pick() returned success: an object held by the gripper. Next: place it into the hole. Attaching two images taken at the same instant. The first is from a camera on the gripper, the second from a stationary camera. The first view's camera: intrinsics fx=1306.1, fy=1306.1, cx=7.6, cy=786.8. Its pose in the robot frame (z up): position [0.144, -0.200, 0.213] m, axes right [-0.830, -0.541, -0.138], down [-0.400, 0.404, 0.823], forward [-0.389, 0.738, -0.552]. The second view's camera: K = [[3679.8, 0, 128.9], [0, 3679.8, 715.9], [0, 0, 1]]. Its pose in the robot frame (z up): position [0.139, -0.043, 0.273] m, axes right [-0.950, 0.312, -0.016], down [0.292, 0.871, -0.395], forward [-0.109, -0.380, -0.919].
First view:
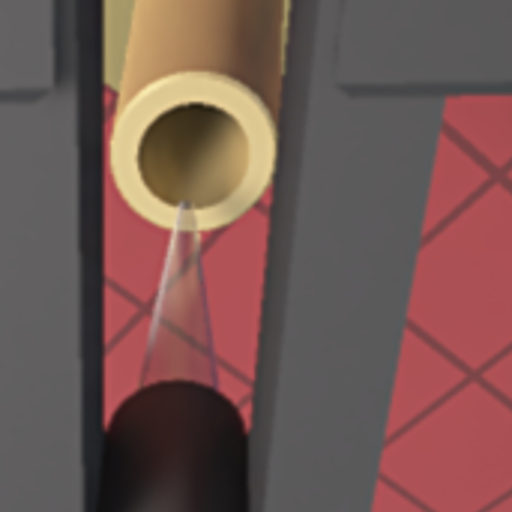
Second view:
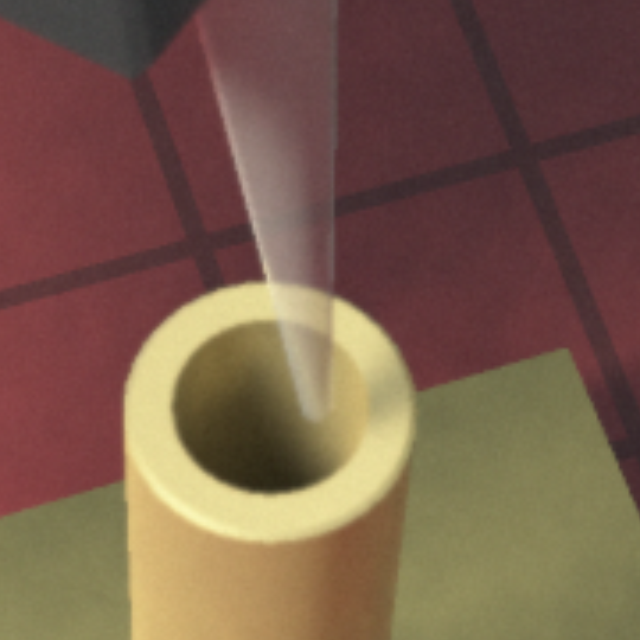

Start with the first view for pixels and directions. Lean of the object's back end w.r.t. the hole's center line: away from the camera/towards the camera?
Towards

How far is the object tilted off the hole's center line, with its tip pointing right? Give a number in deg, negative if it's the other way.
-2

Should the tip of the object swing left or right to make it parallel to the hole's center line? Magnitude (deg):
2° right

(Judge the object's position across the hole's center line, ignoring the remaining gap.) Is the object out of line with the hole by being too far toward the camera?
No

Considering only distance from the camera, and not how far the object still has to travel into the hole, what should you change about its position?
Move it closer to the camera
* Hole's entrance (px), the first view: x=193, y=158
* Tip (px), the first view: x=186, y=208
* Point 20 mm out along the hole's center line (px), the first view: x=180, y=276
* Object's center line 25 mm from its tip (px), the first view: x=180, y=329
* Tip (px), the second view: x=317, y=408
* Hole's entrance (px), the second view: x=270, y=406
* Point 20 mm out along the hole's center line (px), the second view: x=277, y=228
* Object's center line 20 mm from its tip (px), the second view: x=289, y=193
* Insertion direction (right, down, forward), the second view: [0.02, 0.39, 0.92]
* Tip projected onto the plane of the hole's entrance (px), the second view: x=315, y=438
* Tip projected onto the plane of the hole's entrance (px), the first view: x=188, y=188

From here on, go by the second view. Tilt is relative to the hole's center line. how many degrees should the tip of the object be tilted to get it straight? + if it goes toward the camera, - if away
-6°
